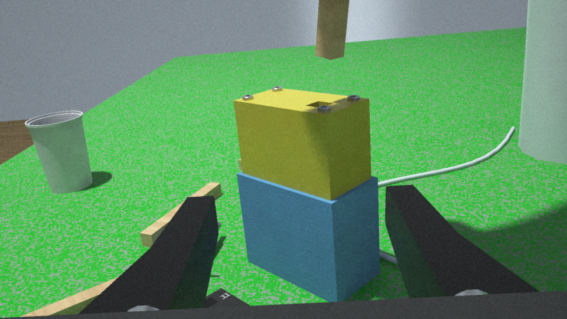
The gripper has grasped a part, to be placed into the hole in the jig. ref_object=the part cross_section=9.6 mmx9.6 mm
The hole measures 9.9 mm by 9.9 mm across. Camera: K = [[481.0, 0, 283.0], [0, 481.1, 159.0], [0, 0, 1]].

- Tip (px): (329, 56)
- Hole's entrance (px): (319, 104)
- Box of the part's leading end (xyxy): [315, 52, 343, 59]
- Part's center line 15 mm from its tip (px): (332, 23)
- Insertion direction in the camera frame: [0.09, 0.93, 0.34]
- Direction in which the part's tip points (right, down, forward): [-0.04, 0.89, 0.45]
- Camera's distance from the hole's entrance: 23.5 cm
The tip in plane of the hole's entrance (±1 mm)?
No
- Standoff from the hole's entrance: 22.4 mm
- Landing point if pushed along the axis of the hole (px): (331, 102)
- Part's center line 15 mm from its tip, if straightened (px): (327, 23)
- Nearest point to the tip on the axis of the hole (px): (316, 57)
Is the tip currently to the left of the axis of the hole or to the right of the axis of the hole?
Right
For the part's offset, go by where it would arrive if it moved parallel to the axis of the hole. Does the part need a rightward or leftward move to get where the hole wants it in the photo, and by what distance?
Leftward, 6.1 mm
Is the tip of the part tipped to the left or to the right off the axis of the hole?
Left
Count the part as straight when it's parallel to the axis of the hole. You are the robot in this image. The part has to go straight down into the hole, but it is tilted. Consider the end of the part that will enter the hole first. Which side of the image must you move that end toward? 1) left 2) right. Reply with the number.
2
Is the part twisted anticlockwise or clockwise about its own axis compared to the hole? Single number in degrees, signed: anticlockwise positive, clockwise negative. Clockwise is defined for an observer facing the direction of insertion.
-1
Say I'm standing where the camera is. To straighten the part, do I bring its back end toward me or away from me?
Away
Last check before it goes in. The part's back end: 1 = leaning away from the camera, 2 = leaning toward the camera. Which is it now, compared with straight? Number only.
2
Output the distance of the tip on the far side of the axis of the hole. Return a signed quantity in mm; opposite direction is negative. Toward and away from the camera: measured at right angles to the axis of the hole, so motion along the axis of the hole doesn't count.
+1.8
